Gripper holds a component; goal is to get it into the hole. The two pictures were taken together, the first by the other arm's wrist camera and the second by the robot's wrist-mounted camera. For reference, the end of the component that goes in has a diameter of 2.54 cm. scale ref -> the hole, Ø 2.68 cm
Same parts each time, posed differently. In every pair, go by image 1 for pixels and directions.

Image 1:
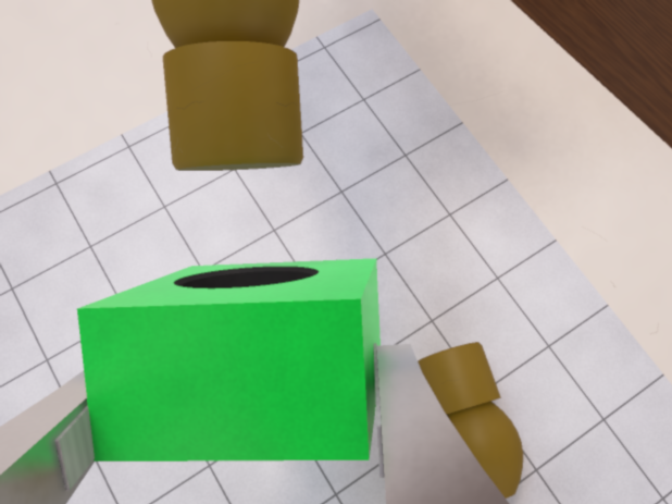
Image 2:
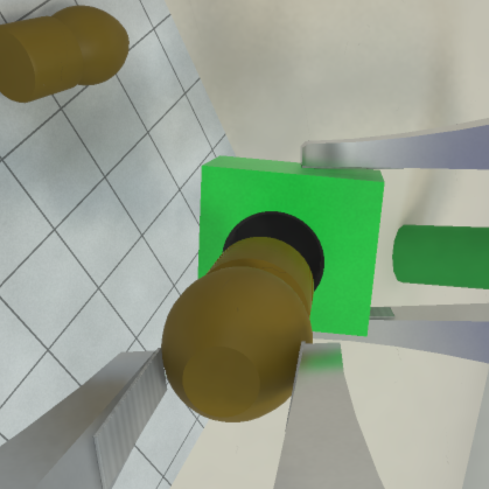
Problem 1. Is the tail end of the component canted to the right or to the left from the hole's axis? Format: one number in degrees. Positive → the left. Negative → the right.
0
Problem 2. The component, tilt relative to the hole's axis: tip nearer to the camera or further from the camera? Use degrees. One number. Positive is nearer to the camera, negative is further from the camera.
0

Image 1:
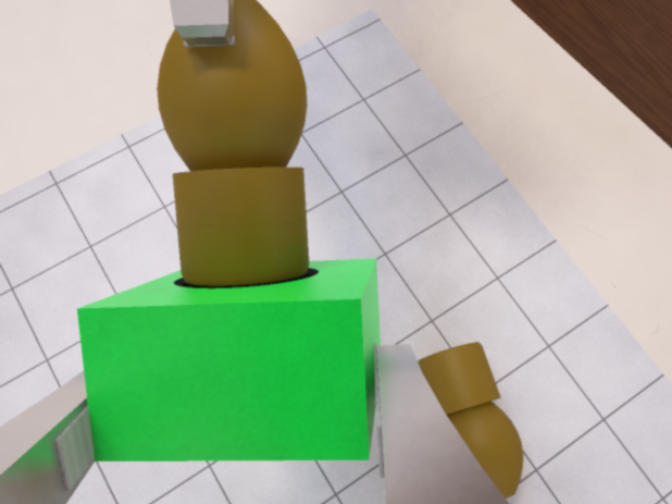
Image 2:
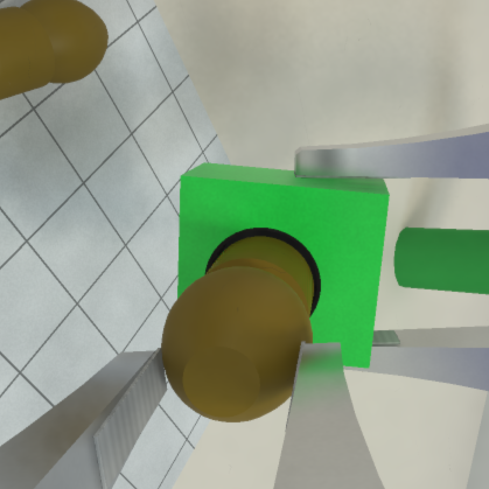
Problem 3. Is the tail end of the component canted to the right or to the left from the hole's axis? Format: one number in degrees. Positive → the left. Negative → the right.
0
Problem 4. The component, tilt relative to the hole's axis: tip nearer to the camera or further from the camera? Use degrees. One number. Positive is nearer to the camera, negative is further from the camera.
0

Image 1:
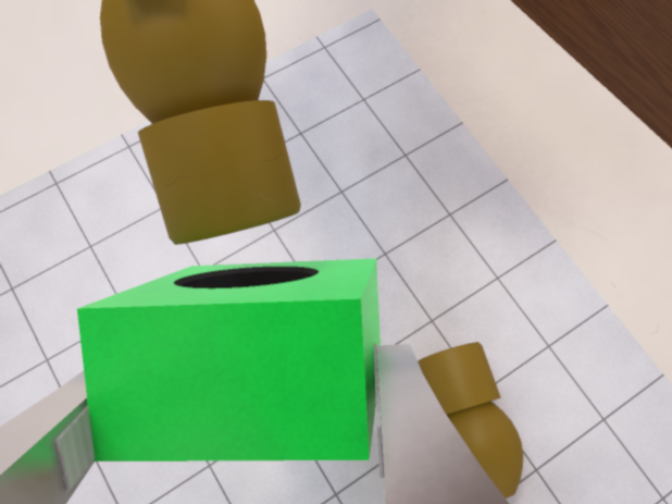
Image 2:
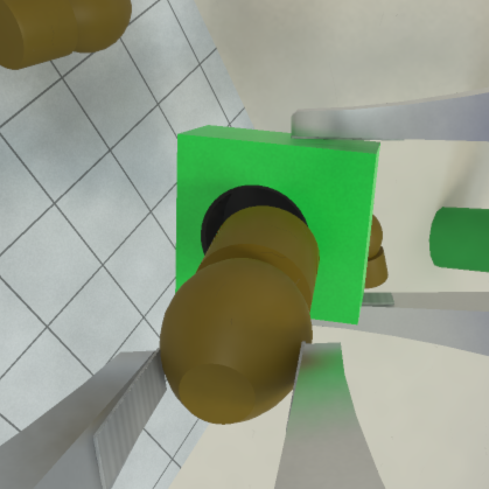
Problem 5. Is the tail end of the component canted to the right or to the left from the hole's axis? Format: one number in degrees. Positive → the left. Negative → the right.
11
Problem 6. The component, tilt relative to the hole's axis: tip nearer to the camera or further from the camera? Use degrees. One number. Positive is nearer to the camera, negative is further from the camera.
0
